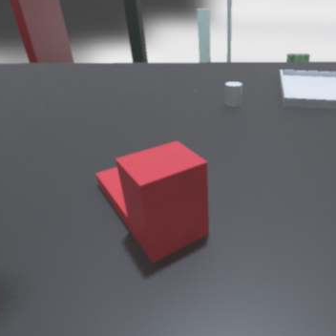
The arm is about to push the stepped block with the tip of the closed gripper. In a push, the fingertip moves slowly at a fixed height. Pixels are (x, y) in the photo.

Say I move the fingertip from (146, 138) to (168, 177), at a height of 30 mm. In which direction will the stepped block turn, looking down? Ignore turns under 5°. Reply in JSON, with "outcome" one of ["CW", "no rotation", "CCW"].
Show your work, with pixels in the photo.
In the photo, it goes mostly down.
The center of mass is at (156, 195). Projected to the push's height, it's at (153, 178).
The push's line passes right of the center of mass.
Pushing down, right of the center of mass, turns it clockwise.
Answer: {"outcome": "CW"}
